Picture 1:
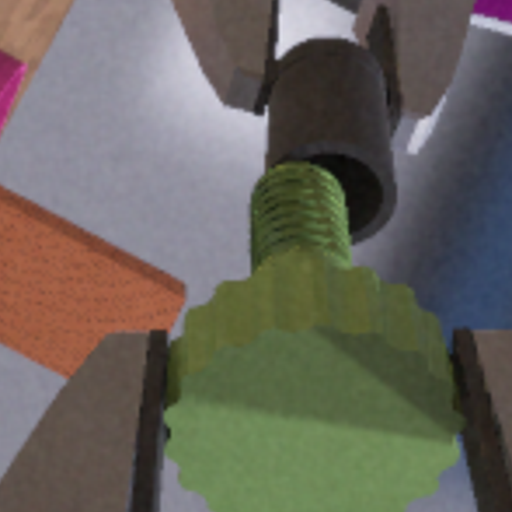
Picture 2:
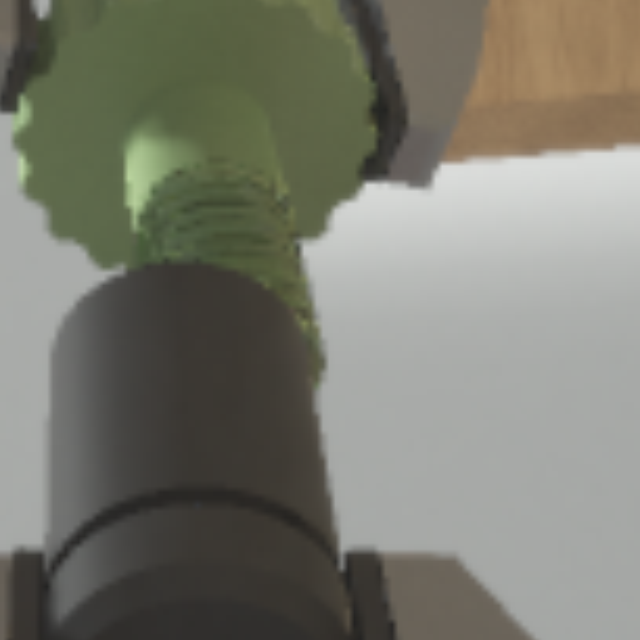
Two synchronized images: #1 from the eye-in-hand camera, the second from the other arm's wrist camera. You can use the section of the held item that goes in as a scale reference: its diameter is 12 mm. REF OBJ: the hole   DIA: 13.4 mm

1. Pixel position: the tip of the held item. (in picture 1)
(296, 198)
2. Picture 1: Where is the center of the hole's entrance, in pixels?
(329, 196)
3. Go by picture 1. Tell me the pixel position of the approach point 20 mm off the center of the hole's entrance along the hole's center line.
(333, 321)
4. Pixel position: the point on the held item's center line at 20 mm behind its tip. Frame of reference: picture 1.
(305, 323)
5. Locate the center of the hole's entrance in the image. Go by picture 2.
(179, 364)
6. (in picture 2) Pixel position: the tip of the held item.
(239, 373)
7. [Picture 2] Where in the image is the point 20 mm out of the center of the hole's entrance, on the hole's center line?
(167, 181)
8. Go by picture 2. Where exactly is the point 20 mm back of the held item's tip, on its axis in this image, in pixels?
(205, 186)
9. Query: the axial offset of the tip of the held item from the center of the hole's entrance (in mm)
0.5 mm
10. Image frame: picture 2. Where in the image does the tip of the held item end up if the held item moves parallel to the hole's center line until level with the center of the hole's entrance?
(240, 378)
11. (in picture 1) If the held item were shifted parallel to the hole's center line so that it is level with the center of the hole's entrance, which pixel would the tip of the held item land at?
(296, 195)
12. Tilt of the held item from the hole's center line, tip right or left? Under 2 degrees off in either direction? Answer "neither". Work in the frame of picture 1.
Left
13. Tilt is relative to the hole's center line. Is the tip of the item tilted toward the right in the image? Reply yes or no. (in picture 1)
no
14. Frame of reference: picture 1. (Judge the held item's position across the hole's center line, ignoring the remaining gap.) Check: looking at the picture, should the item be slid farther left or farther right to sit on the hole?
Farther right
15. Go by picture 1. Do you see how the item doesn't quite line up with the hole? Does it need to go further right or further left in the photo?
It needs to go further right.
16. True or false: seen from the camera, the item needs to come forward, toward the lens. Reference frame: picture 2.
True
